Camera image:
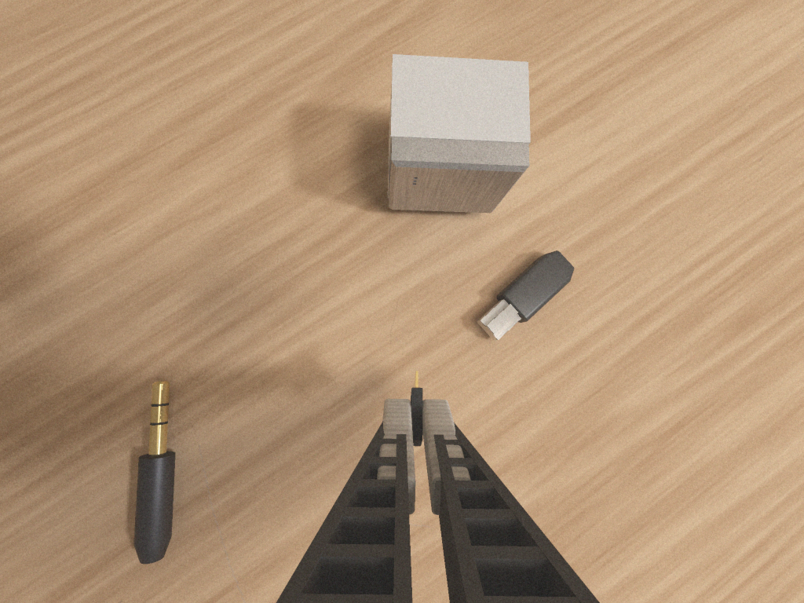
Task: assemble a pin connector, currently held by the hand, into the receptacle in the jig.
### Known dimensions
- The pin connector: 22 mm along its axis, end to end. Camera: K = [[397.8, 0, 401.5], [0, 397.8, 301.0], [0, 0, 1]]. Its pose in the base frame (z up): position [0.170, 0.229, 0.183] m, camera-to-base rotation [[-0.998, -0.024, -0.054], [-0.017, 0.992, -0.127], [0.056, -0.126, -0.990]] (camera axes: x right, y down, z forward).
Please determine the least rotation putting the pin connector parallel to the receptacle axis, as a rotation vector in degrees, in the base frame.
[-25, 0, 2]

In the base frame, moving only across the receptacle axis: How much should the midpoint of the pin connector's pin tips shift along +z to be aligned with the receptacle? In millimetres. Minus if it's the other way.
-6.2

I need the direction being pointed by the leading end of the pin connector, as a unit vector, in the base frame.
[-0.03, -0.91, -0.42]

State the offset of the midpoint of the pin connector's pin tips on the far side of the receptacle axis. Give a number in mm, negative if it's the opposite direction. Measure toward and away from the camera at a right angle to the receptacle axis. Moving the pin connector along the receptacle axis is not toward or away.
-6.1

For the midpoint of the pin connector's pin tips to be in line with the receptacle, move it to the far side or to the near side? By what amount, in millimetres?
far side, 6.1 mm

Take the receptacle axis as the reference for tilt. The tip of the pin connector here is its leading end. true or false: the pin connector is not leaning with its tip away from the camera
false

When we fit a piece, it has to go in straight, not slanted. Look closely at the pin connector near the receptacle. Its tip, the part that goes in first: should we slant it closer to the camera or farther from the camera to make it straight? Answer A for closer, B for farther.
A

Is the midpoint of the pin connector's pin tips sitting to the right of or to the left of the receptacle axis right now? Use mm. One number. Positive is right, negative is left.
1.4

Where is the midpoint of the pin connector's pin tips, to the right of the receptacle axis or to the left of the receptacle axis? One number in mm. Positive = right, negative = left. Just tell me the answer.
1.4
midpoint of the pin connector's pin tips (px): [416, 374]
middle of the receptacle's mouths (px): [415, 181]
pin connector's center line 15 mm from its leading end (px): [416, 419]
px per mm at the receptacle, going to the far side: 1.1
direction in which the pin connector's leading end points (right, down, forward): [0.03, -0.84, 0.54]
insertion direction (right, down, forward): [0.02, -0.99, 0.13]
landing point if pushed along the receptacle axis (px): [419, 174]
